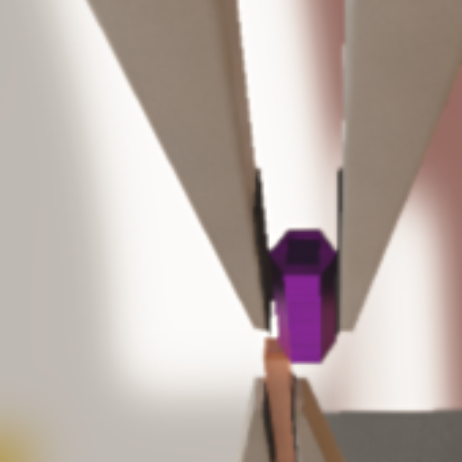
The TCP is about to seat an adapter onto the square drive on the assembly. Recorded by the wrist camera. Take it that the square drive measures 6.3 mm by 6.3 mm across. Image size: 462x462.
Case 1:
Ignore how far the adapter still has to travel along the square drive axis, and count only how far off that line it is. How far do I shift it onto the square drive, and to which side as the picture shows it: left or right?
7.4 mm to the left
